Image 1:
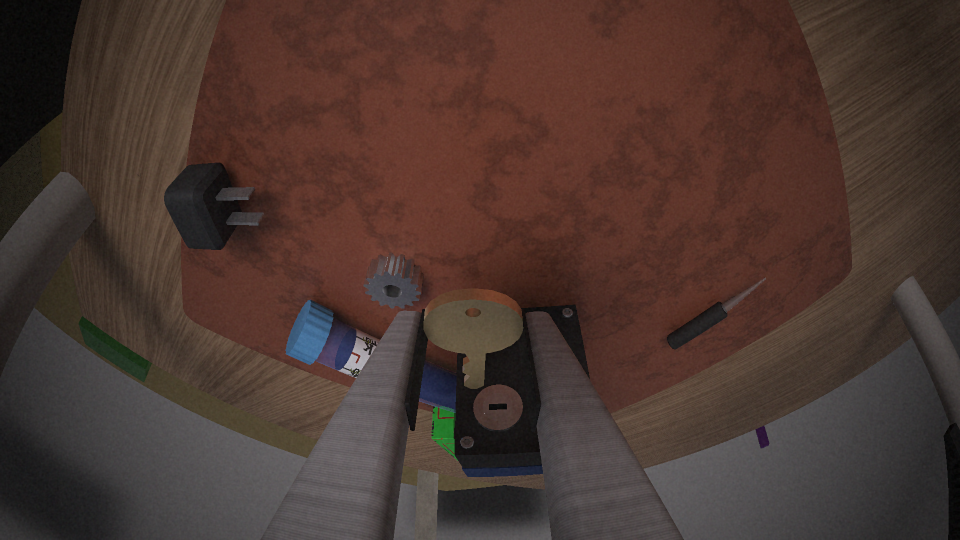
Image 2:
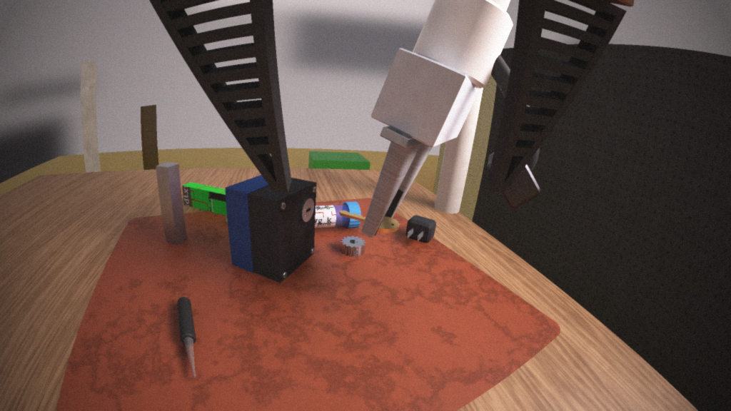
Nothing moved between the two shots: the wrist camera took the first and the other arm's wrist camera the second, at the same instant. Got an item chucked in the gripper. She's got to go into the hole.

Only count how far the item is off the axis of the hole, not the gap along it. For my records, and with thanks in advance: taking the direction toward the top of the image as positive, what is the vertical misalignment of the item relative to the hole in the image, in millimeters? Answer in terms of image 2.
+4.7 mm
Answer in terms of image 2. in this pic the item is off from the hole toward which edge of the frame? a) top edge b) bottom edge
a
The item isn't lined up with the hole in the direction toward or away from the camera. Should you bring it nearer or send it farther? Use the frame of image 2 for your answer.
Nearer
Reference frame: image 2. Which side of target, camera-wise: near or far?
Far.
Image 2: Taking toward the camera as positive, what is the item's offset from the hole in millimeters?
-6.7 mm
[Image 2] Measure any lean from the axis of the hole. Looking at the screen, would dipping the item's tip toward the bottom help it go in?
Yes
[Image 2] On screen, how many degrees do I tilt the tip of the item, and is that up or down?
2°, down
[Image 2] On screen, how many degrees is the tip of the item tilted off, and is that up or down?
2°, up
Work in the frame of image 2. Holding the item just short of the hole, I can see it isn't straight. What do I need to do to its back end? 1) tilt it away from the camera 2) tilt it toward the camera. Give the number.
1
